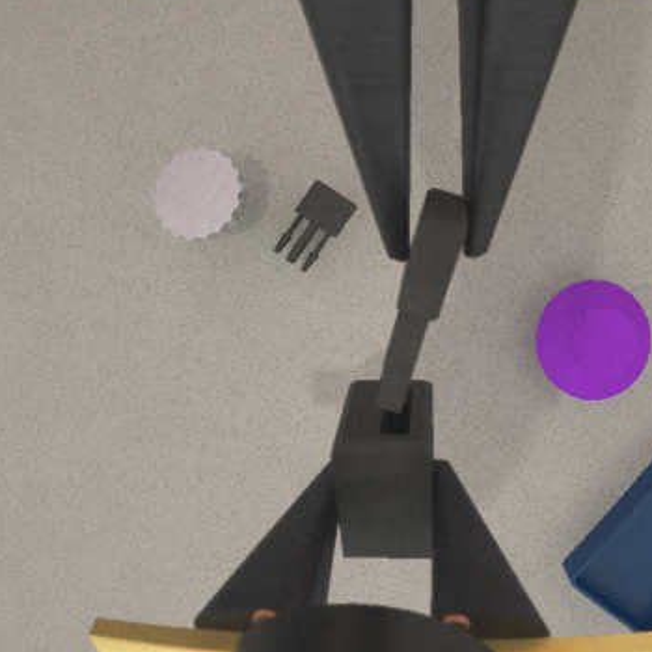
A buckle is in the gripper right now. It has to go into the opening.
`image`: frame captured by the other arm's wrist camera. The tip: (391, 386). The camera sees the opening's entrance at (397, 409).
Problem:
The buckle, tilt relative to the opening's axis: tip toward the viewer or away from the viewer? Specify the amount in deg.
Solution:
5° away
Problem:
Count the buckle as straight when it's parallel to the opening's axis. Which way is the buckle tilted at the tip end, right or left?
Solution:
Left
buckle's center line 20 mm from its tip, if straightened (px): (388, 309)
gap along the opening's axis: 10.6 mm
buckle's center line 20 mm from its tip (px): (412, 315)
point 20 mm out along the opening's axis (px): (394, 339)
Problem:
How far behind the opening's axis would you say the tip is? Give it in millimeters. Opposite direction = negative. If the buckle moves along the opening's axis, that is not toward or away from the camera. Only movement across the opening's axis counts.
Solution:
-7.2
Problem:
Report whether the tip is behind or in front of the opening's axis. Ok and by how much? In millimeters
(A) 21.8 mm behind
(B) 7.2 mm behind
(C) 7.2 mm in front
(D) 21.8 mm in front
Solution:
C
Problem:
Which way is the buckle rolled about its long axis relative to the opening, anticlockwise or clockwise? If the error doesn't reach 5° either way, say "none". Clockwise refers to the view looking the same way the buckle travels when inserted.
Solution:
none
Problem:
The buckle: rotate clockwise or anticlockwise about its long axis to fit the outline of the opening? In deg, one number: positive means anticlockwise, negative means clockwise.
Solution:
1
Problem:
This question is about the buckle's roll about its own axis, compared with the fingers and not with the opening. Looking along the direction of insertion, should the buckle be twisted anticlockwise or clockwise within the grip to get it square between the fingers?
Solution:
anticlockwise
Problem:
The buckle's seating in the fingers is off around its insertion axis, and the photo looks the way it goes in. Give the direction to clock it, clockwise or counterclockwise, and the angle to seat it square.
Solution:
counterclockwise, 15°
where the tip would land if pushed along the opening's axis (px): (392, 423)
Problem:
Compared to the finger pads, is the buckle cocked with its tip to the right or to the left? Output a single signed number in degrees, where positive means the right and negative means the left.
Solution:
-15
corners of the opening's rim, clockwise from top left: (386, 387), (413, 387), (409, 434), (378, 434)
